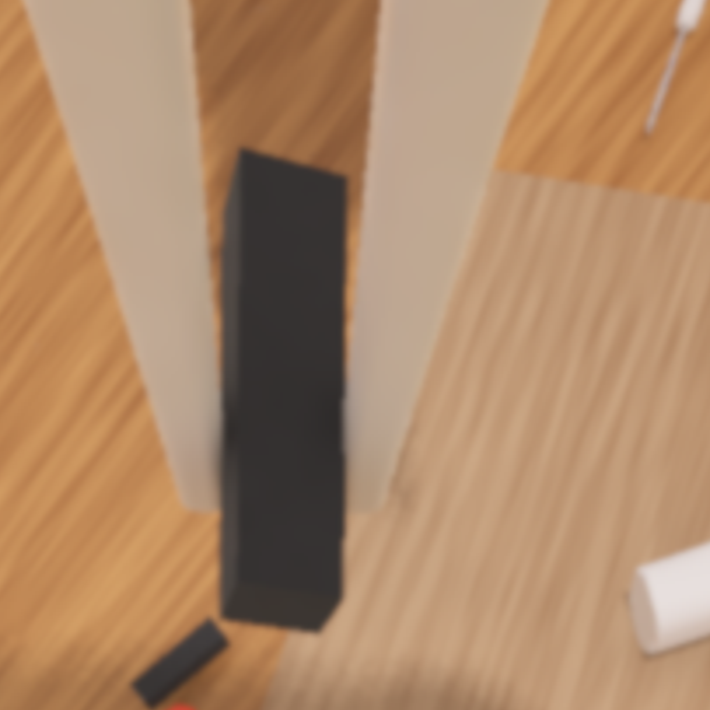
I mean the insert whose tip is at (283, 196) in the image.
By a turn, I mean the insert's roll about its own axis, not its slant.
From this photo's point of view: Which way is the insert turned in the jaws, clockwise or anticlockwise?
clockwise

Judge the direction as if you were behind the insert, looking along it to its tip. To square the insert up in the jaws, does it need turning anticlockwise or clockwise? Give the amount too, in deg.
15° anticlockwise

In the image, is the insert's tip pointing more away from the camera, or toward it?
away
